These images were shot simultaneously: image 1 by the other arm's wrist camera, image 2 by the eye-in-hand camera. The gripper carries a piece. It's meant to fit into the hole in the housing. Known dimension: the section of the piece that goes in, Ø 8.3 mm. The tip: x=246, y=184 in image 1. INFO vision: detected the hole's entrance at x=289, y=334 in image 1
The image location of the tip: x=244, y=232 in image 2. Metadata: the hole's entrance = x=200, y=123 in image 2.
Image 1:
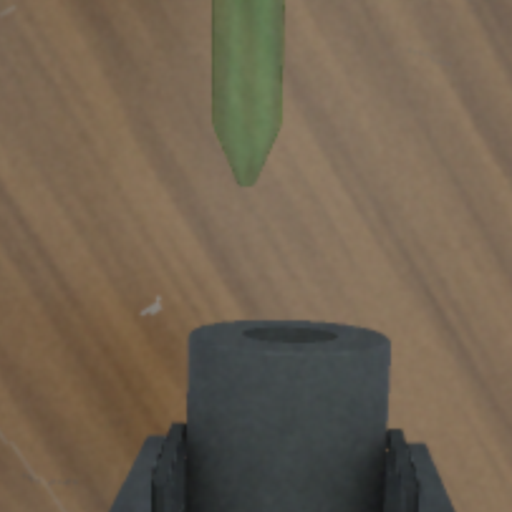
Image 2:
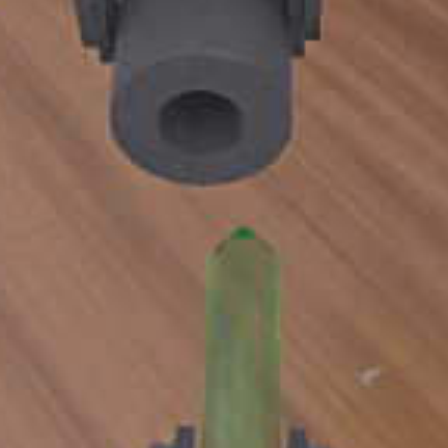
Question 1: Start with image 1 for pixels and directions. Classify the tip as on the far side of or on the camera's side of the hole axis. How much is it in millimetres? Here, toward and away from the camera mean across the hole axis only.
far side, 2.2 mm

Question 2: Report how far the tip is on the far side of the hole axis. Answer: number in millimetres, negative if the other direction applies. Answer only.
2.2

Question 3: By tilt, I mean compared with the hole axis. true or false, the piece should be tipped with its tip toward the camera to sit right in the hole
true
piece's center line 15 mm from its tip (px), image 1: x=247, y=59
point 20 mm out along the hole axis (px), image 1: x=295, y=168
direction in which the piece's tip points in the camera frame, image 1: [-0.02, 0.92, 0.39]
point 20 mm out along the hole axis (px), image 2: x=196, y=235
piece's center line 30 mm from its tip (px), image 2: x=242, y=383
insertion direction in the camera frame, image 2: [0.02, -0.77, 0.64]
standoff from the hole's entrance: 18.0 mm
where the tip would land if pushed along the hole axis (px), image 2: x=245, y=133
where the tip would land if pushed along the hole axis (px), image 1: x=242, y=330

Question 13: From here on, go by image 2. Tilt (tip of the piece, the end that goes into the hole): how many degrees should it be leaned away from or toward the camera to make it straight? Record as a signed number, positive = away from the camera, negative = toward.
-15°

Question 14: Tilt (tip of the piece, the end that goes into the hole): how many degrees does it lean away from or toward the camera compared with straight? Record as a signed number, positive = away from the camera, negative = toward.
15°

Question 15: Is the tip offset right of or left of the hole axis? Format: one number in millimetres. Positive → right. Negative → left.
6.0

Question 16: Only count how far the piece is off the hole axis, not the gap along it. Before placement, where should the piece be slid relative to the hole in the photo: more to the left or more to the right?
It should be slid more to the left.
